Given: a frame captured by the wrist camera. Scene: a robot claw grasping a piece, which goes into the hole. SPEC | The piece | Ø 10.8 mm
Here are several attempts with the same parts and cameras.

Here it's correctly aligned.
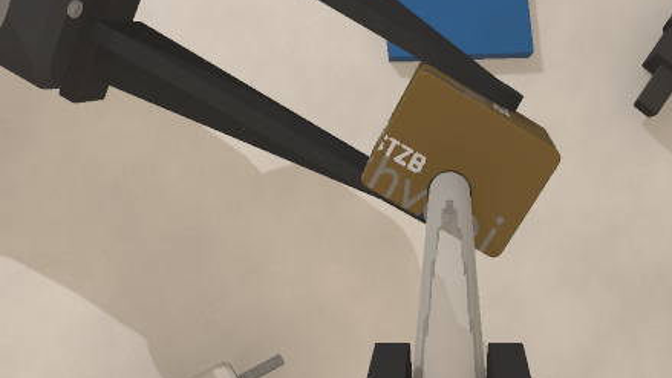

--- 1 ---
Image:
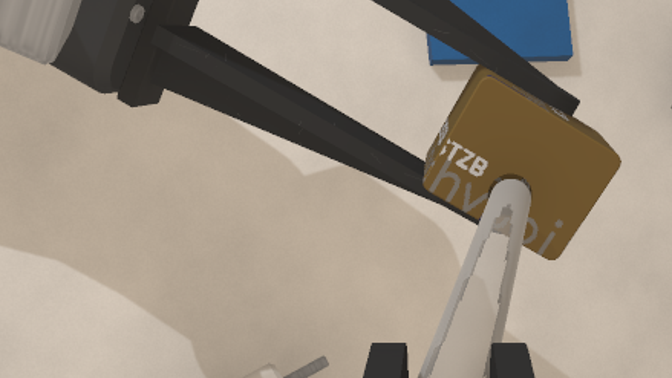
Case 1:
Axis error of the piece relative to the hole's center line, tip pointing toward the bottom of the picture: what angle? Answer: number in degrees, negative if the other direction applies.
1

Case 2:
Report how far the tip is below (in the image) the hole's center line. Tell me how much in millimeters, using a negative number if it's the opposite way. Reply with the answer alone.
0

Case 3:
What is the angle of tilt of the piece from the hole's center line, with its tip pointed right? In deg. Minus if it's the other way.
8

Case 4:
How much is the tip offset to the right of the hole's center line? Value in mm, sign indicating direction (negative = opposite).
0
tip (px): (510, 199)
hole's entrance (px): (509, 195)

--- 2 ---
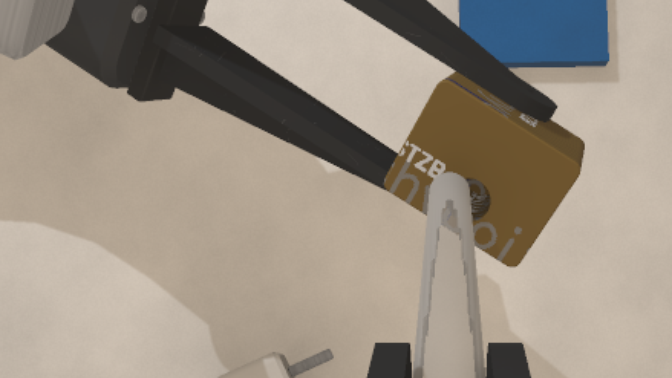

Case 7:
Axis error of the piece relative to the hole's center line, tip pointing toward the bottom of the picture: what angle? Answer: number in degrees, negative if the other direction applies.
0

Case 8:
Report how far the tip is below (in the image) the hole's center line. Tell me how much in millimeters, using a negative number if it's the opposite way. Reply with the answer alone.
-2

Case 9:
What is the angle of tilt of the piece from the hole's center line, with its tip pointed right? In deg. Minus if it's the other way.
-10

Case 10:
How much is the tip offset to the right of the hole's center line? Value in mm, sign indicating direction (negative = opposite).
-5
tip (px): (449, 192)
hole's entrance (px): (468, 200)

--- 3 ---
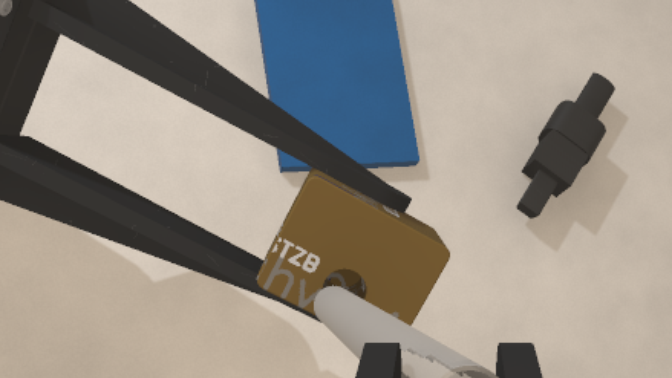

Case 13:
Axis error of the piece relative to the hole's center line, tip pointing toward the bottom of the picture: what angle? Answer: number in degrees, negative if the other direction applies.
8

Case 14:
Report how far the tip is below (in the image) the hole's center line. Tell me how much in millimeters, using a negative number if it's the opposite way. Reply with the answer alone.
4

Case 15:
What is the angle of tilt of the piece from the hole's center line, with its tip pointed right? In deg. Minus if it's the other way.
-8

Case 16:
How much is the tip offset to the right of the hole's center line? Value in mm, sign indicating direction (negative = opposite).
-3
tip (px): (333, 305)
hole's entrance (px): (344, 290)

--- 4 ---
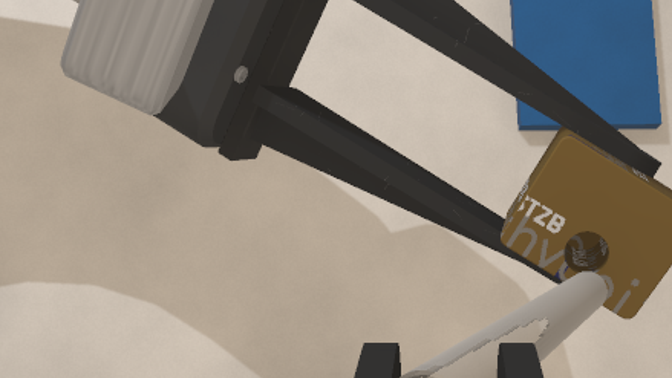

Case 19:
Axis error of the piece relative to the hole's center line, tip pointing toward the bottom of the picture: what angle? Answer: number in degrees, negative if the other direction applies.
8

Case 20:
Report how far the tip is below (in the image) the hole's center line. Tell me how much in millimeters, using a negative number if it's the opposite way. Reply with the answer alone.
9

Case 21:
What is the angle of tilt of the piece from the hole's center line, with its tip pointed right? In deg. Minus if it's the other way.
12

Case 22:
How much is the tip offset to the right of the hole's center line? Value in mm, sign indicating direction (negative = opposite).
1
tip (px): (587, 291)
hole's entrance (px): (586, 253)

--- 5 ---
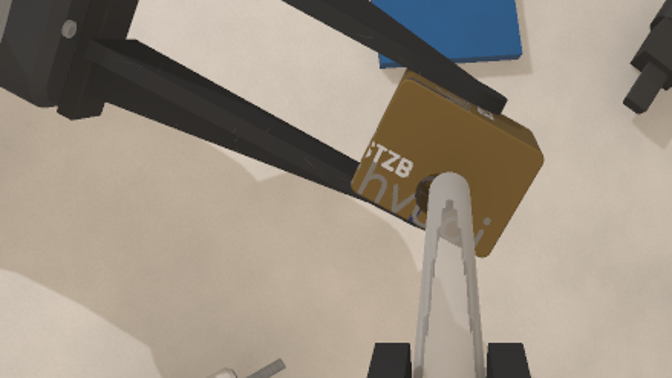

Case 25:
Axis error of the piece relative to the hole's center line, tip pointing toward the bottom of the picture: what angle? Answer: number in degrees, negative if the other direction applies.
0

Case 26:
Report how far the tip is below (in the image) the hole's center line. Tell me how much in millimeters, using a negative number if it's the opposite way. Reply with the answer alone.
-2

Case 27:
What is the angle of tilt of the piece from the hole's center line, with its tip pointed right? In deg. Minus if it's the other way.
0

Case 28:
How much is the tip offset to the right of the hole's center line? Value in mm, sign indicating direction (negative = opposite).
3
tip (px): (449, 192)
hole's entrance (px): (437, 195)

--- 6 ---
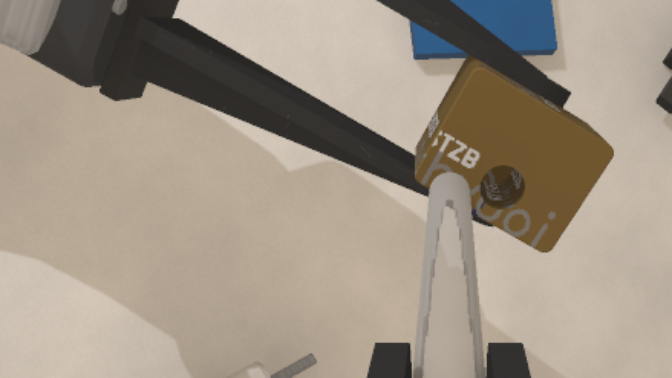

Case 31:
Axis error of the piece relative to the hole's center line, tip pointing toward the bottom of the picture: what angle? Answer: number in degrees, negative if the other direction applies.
0

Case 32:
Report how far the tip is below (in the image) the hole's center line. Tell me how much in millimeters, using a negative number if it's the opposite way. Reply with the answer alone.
1

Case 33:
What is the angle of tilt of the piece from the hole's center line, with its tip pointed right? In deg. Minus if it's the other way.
2

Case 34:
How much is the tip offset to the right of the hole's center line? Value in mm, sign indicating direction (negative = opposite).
-14
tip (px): (449, 192)
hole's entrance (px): (502, 187)

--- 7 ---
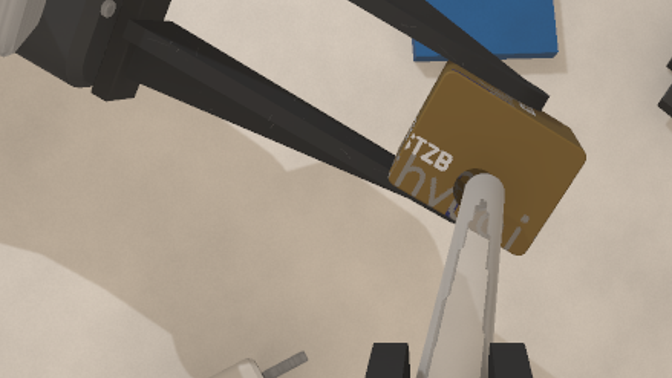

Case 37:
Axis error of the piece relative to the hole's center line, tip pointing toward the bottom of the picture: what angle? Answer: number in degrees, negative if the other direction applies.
0

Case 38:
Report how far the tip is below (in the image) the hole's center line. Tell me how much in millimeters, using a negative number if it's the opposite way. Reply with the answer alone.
0

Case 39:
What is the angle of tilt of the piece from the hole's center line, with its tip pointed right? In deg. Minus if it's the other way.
3

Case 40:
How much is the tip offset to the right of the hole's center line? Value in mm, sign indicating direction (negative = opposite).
2
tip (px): (484, 193)
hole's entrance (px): (475, 190)
